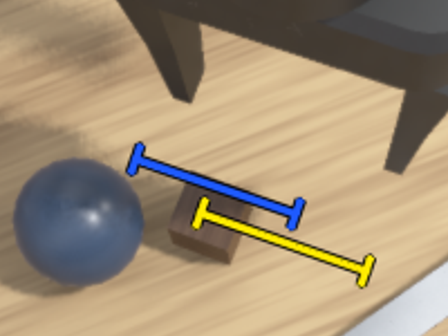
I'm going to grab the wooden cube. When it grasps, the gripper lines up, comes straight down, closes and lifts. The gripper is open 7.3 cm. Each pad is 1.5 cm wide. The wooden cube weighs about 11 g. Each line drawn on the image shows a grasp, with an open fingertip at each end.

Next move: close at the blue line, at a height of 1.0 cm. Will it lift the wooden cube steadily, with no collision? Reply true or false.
true
